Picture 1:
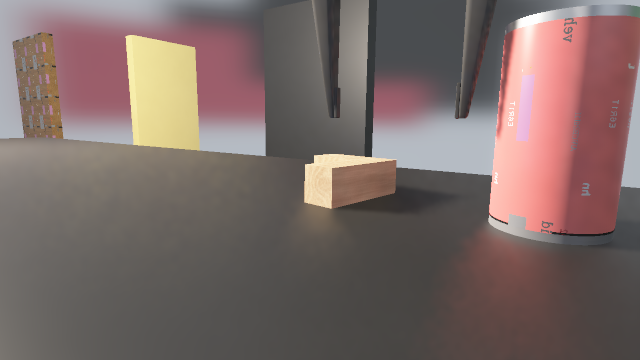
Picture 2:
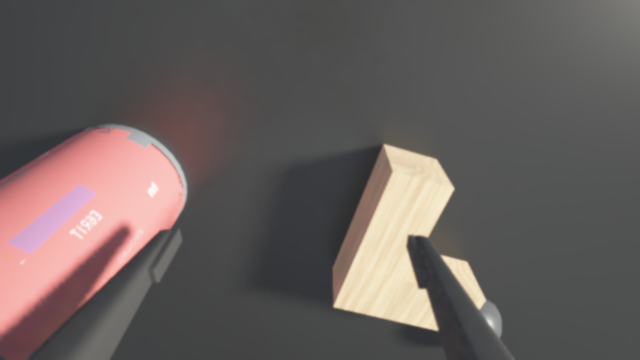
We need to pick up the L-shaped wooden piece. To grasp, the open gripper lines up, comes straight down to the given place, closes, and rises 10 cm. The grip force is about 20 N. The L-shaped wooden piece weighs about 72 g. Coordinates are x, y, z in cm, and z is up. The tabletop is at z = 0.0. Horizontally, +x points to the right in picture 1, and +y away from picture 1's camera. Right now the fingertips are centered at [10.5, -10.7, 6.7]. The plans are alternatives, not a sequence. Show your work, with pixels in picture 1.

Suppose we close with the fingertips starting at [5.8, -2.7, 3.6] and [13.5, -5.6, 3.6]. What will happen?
Open fingertips: [323, 152] and [414, 156]
Their height above the table: 3.6 cm
Way in: clear.
Between the pads: nothing. They close 0.5 cm short of it.
Answer: The fingers miss it, and close on air.

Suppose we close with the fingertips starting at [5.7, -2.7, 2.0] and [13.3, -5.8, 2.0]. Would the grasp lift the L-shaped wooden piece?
Open fingertips: [321, 169] and [411, 175]
Their height above the table: 2.0 cm
Way in: clear.
The fingers overlap it by 1.0 cm from their tips.
Width at the pads: 3.3 cm
Once gripped, the pads press on it about 20° from head-on.
Weight: about 72 g
Center of mass: [348, 176], 1.4 cm horizontally from the middle of where it's gripped
The pads can hold that.
Answer: Yes

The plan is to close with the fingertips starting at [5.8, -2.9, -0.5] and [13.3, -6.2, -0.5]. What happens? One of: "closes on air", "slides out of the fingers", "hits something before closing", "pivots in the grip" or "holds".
Open fingertips: [322, 196] and [411, 205]
Their height above the table: -0.5 cm
Way in: a finger hits the table at [321, 190].
Answer: hits something before closing

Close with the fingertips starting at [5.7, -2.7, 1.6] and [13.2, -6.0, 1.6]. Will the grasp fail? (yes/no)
Open fingertips: [321, 173] and [411, 180]
Their height above the table: 1.6 cm
Way in: clear.
The fingers overlap it by 1.4 cm from their tips.
Width at the pads: 3.2 cm
Once gripped, the pads press on it about 20° from head-on.
Weight: about 72 g
Center of mass: [348, 176], 1.3 cm horizontally from the middle of where it's gripped
The pads can hold that.
Answer: no

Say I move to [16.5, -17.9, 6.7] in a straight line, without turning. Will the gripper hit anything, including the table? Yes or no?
Path of the gripper's tip: [392, 118] to [543, 118]
Height above the table: 6.7 cm to 6.7 cm
After 1.3 cm, a finger hits the can at [513, 21].
Answer: Yes

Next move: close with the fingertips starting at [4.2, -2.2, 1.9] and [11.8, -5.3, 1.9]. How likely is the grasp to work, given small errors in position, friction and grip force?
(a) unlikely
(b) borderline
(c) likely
Open fingertips: [305, 169] and [393, 175]
Their height above the table: 1.9 cm
Way in: clear.
The fingers overlap it by 1.2 cm from their tips.
Width at the pads: 3.1 cm
Once gripped, the pads press on it about 15° from head-on.
Weight: about 72 g
Center of mass: [348, 176], 1.3 cm horizontally from the middle of where it's gripped
The pads can hold that.
Answer: c
